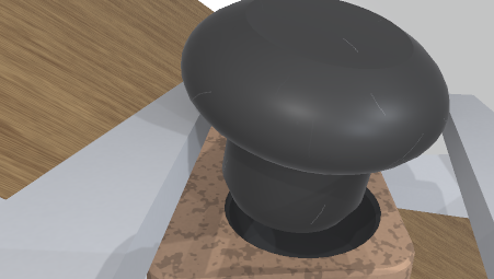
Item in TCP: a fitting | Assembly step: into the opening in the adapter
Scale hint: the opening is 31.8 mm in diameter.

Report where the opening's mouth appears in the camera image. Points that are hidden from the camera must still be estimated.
(303, 205)
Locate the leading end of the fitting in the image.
(290, 190)
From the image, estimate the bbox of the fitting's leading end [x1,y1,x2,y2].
[230, 154, 349, 232]
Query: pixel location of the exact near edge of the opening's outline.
(300, 254)
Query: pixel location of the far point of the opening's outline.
(306, 166)
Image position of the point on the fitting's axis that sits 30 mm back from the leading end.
(321, 67)
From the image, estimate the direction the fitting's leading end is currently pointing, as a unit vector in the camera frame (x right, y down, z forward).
[-0.24, 0.85, 0.46]
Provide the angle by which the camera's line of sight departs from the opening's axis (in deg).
54 deg
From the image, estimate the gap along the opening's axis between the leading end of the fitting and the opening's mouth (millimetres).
4 mm
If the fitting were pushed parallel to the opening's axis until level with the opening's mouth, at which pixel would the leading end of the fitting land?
(289, 205)
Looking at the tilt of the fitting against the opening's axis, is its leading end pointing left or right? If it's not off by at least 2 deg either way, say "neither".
Left
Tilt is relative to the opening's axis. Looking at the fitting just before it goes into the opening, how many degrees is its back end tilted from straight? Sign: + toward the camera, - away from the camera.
+4°
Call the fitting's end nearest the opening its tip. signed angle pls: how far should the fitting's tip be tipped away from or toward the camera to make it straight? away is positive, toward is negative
-4°
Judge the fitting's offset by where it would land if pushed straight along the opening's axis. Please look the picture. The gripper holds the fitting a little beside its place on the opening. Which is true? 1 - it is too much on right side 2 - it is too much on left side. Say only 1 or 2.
2
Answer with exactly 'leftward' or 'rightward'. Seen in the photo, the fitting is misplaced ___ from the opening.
leftward
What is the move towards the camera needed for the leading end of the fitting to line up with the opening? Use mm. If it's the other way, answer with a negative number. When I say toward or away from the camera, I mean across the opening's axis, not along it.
0
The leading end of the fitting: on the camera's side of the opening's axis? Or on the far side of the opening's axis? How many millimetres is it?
0 mm
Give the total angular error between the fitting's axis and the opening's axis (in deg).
8 deg
